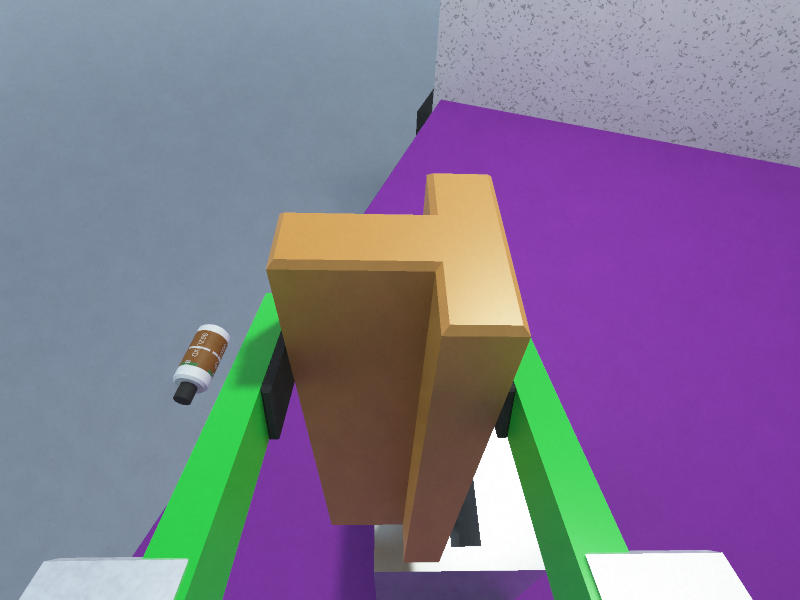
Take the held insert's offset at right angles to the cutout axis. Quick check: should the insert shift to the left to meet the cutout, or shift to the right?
It should shift to the right.
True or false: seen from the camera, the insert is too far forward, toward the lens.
True
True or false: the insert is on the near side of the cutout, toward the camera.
True
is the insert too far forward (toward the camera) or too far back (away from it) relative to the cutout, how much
too far forward, 16.1 mm
